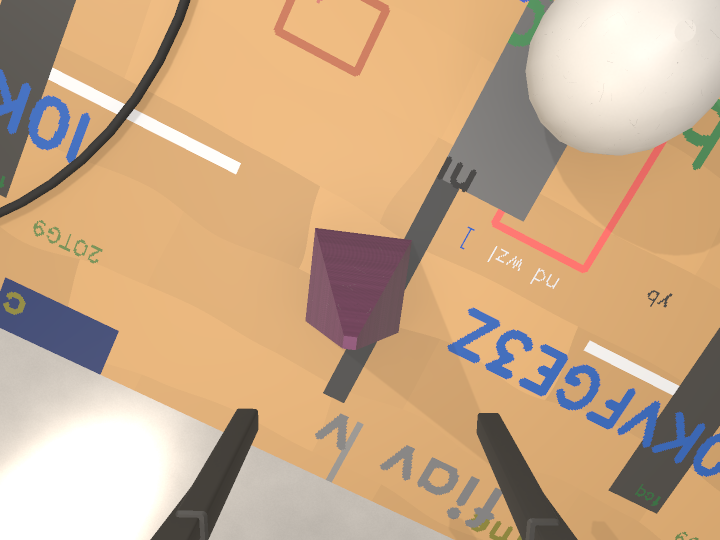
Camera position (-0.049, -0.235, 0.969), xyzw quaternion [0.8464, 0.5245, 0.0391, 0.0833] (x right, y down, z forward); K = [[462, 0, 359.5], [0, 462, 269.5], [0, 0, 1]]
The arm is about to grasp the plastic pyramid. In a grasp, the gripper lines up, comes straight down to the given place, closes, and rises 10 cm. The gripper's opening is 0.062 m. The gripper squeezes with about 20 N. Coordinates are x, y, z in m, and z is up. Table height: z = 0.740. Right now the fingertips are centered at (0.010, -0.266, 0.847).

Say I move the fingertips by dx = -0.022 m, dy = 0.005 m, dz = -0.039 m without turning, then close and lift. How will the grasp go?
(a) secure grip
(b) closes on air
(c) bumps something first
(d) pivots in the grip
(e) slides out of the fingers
a
